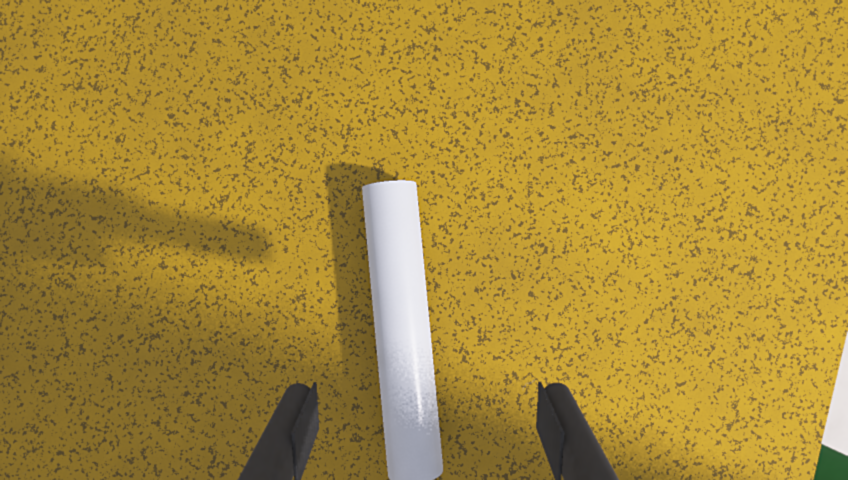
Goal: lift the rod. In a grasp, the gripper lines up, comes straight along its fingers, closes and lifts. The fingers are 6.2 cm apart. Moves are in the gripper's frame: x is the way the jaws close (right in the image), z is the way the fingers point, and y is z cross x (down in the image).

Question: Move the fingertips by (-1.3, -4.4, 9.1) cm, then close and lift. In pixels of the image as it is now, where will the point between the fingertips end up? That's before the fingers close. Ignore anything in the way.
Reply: (397, 203)

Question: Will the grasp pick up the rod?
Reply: No.

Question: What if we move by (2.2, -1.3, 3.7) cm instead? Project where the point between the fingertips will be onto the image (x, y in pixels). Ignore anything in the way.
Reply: (489, 313)

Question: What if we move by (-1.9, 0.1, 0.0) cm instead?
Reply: (360, 408)
